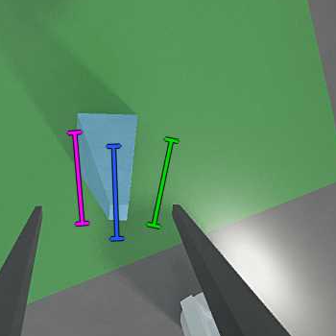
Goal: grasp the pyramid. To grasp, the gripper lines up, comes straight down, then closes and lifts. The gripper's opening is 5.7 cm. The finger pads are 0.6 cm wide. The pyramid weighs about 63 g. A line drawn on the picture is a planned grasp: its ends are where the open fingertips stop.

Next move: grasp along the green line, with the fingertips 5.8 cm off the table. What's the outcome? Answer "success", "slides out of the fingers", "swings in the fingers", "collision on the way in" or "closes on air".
closes on air
